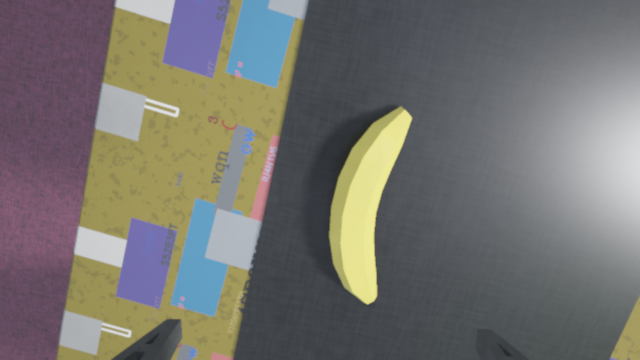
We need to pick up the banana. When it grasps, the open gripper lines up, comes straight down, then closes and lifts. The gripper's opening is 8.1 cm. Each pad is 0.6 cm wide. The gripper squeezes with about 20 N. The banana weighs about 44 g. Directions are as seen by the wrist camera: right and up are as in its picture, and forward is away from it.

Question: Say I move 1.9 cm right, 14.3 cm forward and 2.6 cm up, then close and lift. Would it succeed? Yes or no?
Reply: Yes
